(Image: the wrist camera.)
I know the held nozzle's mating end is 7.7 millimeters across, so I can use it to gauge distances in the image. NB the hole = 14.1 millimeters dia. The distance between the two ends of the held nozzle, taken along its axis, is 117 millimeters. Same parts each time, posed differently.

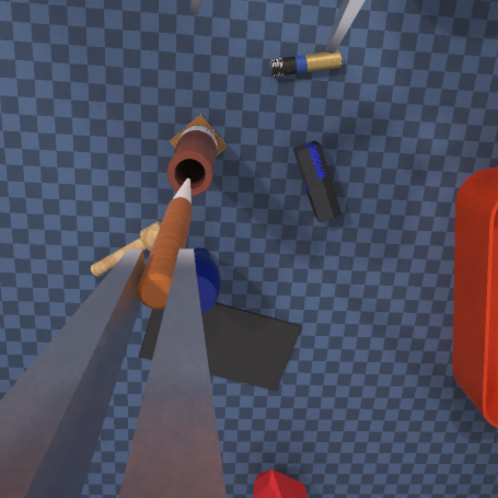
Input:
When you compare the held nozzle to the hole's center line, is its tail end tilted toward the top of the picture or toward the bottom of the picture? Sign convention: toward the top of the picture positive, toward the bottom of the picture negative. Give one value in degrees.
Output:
0
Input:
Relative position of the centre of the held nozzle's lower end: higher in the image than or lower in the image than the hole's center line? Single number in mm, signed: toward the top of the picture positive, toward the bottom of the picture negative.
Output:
0.0
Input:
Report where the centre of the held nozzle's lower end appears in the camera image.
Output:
(188, 179)

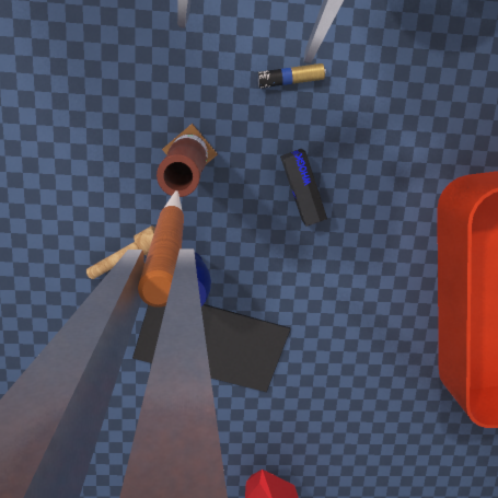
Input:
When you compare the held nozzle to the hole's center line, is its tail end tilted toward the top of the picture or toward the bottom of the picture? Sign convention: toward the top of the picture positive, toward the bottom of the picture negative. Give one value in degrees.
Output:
+1
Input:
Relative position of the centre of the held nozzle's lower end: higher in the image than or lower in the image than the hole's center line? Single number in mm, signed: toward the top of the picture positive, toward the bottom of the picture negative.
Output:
-2.5
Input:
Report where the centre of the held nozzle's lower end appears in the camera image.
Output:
(176, 192)

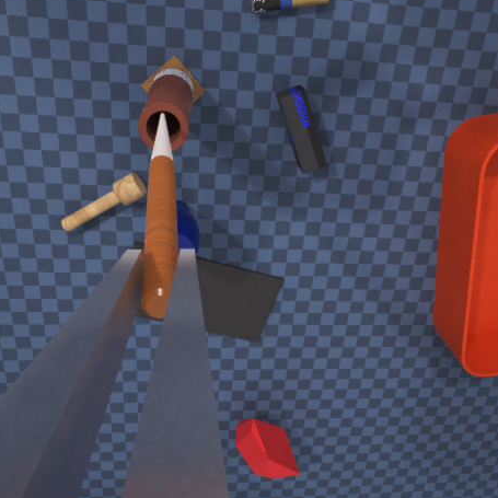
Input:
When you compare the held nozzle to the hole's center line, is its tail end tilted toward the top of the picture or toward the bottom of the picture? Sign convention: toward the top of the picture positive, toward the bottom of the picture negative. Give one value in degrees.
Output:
-8
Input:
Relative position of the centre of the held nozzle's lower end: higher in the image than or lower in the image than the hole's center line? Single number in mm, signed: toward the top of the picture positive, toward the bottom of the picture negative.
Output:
+5.6
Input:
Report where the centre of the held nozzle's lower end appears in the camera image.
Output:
(162, 115)

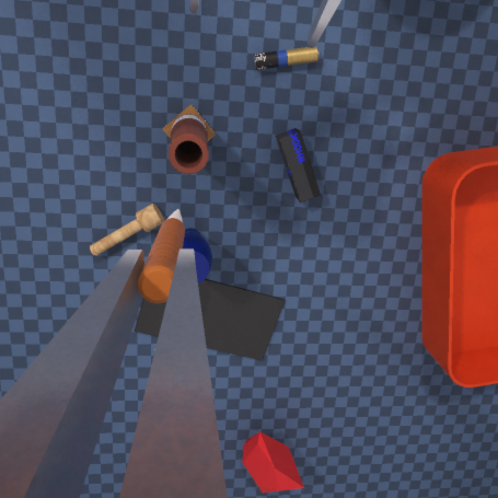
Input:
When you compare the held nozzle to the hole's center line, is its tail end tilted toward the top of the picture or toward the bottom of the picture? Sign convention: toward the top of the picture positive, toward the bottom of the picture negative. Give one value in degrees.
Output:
+8
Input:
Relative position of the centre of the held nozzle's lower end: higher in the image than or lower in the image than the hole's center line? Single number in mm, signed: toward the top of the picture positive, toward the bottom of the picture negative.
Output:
-17.1
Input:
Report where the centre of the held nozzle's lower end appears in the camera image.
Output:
(177, 210)

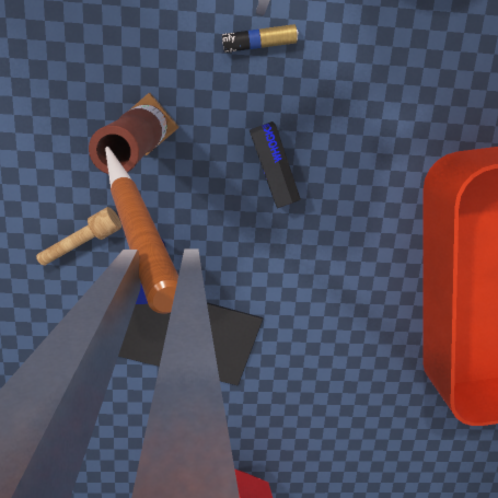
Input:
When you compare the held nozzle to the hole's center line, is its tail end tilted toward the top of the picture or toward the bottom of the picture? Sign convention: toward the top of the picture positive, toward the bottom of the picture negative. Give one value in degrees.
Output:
-7
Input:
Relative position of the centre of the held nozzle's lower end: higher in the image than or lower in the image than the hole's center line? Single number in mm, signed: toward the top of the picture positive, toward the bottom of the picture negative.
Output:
+1.7
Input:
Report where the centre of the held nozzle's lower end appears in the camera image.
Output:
(107, 148)

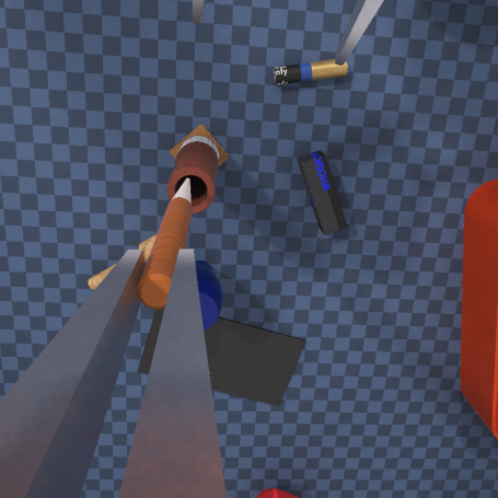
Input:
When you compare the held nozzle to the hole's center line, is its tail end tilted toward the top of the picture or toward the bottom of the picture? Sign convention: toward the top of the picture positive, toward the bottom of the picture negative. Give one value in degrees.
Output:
0
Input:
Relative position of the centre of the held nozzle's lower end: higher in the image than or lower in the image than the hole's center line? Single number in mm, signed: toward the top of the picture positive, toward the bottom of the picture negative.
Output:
+4.9
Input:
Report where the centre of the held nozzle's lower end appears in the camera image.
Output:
(187, 179)

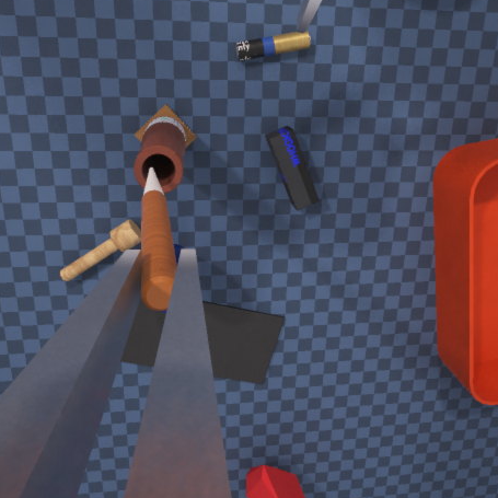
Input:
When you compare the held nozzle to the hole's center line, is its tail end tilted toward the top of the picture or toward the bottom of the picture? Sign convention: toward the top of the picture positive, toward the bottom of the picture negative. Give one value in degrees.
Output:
-1
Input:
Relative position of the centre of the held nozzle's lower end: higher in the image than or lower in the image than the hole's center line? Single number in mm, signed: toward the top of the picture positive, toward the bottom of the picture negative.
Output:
+0.7
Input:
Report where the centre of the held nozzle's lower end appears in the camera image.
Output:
(151, 169)

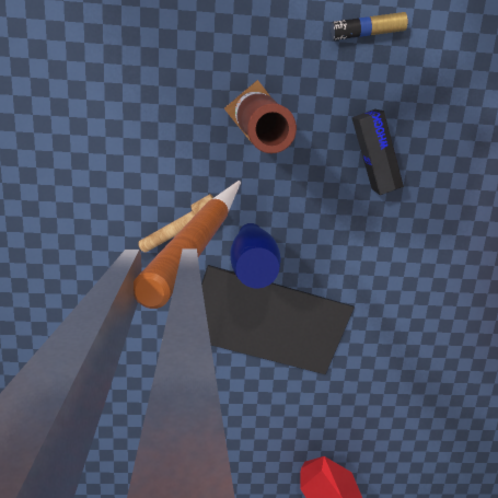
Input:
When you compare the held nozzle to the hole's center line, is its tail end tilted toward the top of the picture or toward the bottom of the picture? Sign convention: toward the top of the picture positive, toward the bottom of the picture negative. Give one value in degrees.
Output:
+1
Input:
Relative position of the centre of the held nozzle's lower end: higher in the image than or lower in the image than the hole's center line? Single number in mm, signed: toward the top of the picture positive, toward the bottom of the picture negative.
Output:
-22.0
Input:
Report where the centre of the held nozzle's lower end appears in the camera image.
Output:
(239, 182)
